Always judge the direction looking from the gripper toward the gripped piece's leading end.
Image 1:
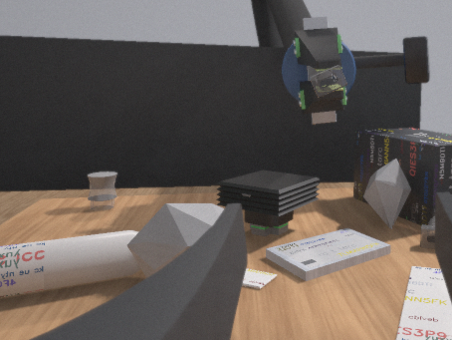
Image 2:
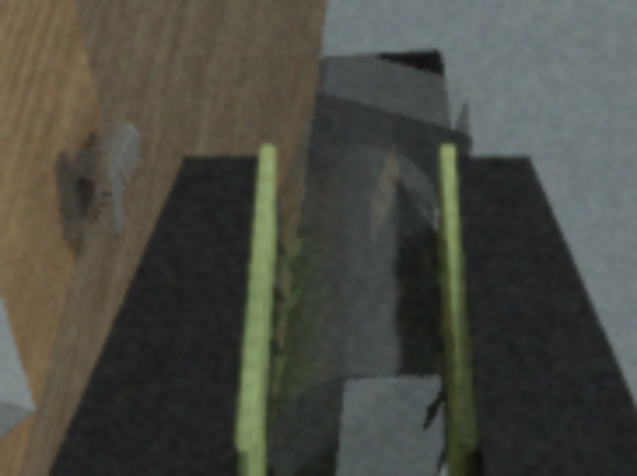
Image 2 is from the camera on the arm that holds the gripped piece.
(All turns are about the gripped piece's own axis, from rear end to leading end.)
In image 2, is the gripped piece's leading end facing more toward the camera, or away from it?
Away
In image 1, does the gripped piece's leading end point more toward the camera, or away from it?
Toward
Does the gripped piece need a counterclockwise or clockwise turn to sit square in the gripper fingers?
Counterclockwise
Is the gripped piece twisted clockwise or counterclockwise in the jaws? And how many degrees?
Clockwise, 18°
